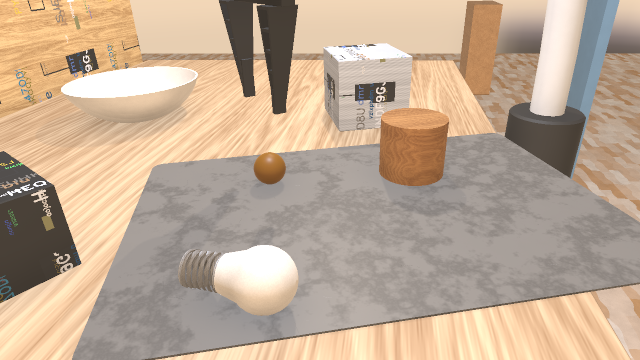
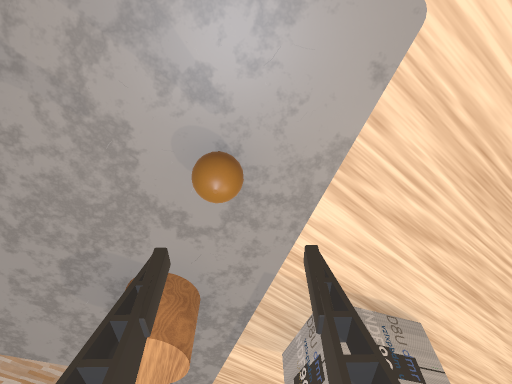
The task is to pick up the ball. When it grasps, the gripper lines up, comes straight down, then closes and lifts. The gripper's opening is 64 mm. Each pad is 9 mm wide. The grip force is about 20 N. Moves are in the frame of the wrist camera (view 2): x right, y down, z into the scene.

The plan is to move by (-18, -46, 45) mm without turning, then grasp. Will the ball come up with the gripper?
Yes.
